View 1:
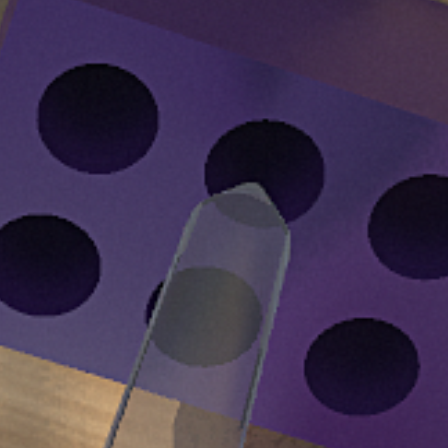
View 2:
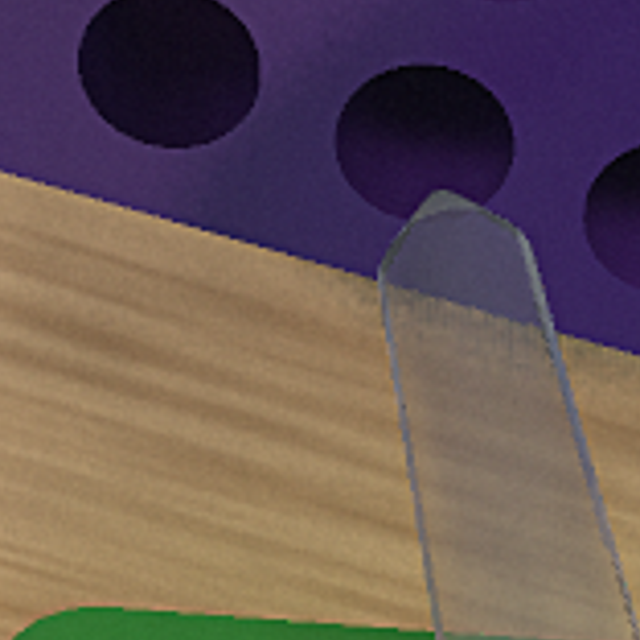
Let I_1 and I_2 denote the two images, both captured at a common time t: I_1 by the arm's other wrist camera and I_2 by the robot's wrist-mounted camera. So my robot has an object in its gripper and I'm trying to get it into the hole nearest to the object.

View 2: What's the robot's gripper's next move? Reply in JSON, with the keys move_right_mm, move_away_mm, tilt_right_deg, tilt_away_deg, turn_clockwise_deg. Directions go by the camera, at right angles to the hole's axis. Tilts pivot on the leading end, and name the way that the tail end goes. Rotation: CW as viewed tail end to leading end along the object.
{"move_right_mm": -2.5, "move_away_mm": -1.2, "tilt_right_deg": -10, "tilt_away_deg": 3, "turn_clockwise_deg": 0}
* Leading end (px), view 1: [251, 193]
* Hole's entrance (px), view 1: [264, 174]
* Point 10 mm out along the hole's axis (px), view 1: [268, 208]
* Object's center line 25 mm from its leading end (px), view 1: [221, 291]
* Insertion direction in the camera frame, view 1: [0.02, -0.35, 0.94]
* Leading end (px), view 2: [441, 207]
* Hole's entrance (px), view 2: [424, 144]
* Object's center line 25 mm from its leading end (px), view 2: [475, 357]
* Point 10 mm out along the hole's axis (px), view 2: [415, 198]
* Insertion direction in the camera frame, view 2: [-0.02, -0.39, 0.92]
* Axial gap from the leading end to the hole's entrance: 8.9 mm
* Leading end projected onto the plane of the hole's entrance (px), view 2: [448, 158]
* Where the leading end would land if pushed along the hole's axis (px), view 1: [249, 164]
